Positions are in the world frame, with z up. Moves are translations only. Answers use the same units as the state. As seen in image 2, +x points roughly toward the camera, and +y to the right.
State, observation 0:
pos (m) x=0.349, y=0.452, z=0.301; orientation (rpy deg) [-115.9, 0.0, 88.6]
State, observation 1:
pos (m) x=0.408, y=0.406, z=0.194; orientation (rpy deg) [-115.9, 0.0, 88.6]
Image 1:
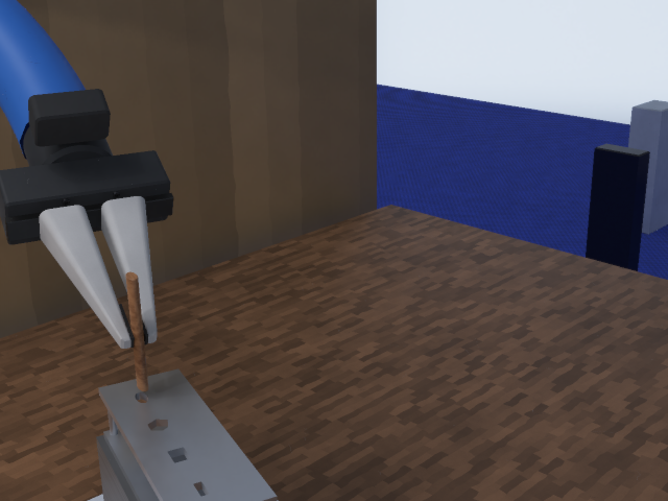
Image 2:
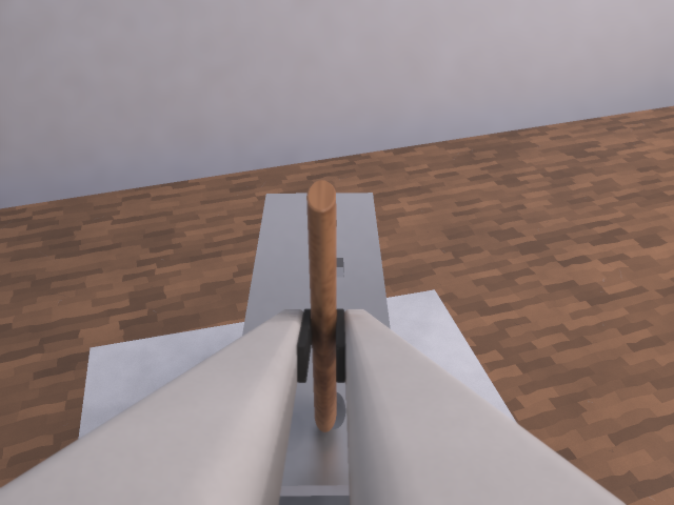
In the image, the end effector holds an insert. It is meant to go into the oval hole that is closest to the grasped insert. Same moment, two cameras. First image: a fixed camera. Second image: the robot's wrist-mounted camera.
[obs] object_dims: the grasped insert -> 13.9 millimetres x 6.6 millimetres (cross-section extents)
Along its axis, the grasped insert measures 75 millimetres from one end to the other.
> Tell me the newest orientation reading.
[-115.9, 0.0, 88.6]
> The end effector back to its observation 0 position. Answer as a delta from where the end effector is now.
x=-0.059, y=0.046, z=0.107
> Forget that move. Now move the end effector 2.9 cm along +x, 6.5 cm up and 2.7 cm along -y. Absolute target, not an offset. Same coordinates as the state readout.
x=0.437, y=0.379, z=0.259
